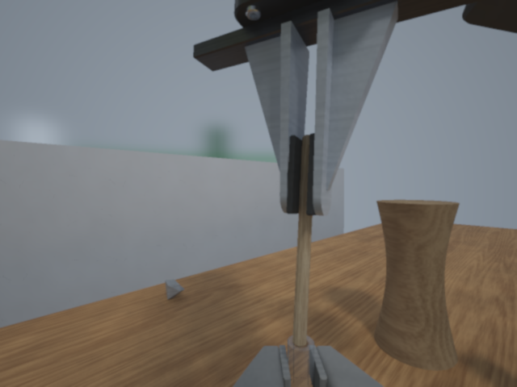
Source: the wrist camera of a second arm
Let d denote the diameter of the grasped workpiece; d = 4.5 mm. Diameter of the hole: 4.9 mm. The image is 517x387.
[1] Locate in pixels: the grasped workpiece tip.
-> (299, 343)

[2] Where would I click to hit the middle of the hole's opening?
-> (300, 342)

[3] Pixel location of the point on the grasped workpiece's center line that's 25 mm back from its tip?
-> (303, 267)

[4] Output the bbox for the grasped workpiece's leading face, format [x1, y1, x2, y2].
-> [294, 340, 304, 346]

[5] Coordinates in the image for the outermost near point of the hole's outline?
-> (300, 347)

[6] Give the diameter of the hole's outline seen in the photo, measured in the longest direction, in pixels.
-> 15

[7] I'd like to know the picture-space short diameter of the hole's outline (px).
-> 9

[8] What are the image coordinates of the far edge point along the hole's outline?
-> (300, 337)

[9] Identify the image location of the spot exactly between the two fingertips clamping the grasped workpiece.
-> (305, 214)

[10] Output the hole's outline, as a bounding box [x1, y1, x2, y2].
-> [293, 337, 308, 347]

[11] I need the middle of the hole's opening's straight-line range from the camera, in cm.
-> 9.9 cm

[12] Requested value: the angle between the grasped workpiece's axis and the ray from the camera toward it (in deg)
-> 60.6

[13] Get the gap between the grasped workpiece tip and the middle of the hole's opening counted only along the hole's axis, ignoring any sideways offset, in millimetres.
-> 0

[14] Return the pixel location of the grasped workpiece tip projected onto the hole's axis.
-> (300, 341)

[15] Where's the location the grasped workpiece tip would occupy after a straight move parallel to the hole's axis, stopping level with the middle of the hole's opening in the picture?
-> (299, 344)

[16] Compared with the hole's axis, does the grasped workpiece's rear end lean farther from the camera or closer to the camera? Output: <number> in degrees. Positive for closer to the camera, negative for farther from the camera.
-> -5.1

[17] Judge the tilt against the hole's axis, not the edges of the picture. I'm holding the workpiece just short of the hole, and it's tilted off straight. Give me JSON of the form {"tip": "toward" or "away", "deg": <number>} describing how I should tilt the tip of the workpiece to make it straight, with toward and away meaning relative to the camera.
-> {"tip": "away", "deg": 5.1}

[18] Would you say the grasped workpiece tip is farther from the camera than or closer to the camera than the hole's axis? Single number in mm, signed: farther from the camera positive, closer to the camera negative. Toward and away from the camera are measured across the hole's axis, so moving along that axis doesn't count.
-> -1

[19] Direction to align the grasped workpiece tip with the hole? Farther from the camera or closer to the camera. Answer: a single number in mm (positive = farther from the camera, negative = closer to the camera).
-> +1

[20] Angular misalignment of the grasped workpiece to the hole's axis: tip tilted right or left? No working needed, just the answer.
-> Left

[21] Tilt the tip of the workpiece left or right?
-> Right
